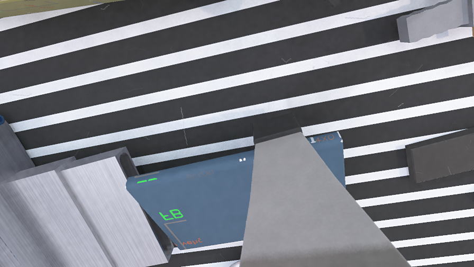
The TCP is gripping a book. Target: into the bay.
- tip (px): [157, 217]
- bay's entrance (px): [147, 206]
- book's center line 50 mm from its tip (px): [242, 202]
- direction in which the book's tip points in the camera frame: [-0.96, 0.22, 0.18]
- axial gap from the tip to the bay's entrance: 2.3 mm
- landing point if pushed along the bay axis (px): [153, 218]
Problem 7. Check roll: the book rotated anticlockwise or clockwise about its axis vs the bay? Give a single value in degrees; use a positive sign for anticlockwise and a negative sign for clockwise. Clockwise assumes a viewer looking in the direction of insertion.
19
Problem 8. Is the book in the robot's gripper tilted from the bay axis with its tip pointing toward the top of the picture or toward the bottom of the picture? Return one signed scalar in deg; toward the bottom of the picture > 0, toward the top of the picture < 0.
-2
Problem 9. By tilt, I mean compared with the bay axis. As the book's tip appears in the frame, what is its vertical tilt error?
Tip tilted up
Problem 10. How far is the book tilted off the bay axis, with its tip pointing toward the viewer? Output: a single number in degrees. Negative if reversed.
-1
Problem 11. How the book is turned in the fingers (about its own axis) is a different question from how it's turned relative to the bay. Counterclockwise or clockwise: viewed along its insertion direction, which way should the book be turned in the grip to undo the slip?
It should be turned clockwise in the grip.
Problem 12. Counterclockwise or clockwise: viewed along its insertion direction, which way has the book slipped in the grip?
It has slipped counterclockwise in the grip.
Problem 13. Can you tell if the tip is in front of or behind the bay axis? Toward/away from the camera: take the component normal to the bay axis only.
behind
